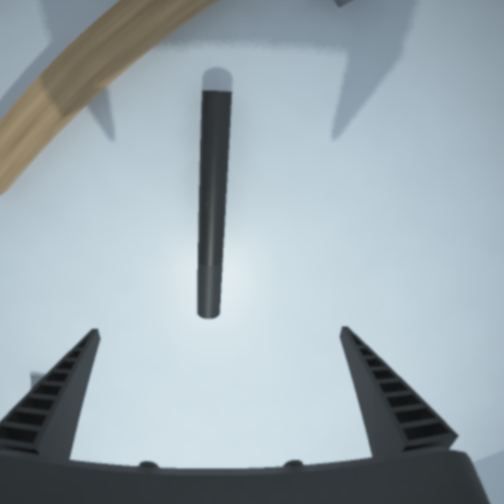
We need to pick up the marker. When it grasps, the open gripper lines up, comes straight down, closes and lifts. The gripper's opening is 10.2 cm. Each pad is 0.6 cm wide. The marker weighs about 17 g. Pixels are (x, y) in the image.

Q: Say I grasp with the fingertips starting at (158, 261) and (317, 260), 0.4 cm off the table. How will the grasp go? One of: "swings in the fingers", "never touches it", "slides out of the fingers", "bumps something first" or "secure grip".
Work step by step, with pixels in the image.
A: Way in: clear.
The fingers overlap it by 1.3 cm from their tips.
Width at the pads: 1.6 cm
Once gripped, the pads press on it head-on.
Weight: about 17 g
Center of mass: (212, 214), 3.1 cm horizontally from the middle of where it's gripped
The pads can hold that.
Answer: secure grip
